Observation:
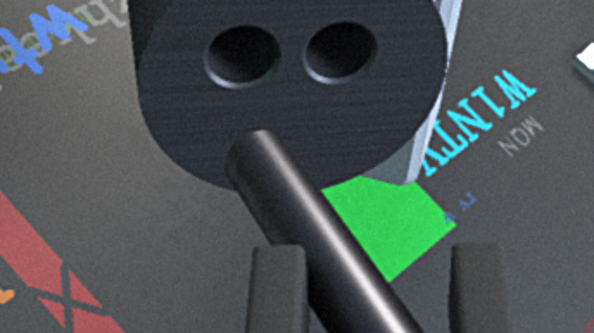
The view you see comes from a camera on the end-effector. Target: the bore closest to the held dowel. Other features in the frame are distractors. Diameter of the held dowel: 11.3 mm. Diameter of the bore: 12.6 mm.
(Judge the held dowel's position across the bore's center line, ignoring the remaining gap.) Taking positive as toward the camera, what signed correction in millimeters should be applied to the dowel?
+3.2 mm
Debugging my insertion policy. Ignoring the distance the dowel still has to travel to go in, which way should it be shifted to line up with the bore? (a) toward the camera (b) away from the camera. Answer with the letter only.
a
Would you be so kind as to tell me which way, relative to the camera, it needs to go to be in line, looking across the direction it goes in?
Toward the camera
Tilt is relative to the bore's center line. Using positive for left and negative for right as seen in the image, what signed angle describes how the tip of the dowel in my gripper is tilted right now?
15°
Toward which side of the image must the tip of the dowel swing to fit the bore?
Right
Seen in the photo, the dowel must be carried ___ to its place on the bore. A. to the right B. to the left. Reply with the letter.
A
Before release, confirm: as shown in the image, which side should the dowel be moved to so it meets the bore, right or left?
Right
